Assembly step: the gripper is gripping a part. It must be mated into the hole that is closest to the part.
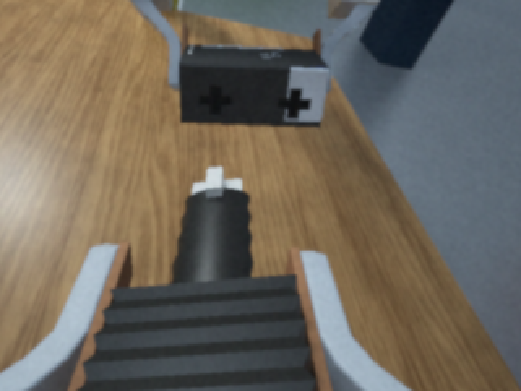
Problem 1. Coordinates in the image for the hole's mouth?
(215, 101)

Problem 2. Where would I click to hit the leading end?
(218, 186)

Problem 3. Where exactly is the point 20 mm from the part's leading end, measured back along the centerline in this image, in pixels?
(214, 244)

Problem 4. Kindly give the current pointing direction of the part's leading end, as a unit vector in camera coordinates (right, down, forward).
[0.00, -0.47, 0.88]

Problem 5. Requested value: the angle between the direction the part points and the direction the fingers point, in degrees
1°

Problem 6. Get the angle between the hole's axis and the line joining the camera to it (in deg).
22°

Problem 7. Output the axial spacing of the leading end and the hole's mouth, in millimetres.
60.4 mm

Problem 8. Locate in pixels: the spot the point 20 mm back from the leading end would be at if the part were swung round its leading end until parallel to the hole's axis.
(215, 244)

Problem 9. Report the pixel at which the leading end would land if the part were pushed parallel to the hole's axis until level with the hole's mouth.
(223, 98)

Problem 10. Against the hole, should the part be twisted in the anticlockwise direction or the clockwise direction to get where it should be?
clockwise

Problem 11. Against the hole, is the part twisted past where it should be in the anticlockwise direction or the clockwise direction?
anticlockwise

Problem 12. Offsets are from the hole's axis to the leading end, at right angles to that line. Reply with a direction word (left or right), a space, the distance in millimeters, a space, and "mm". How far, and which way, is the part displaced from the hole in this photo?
right 2.9 mm

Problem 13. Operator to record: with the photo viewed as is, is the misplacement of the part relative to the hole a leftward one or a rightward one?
Rightward

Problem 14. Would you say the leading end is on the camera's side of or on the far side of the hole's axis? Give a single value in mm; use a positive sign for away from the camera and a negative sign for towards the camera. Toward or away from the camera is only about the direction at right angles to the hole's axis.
-1.6

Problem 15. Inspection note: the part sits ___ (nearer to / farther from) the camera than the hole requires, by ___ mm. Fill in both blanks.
Nearer to, 1.6 mm

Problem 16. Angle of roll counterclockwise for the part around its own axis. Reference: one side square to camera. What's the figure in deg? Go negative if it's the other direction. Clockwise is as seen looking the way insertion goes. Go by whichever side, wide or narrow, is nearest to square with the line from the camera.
+11

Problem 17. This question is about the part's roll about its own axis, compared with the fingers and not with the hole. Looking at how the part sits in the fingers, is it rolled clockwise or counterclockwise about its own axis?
Counterclockwise
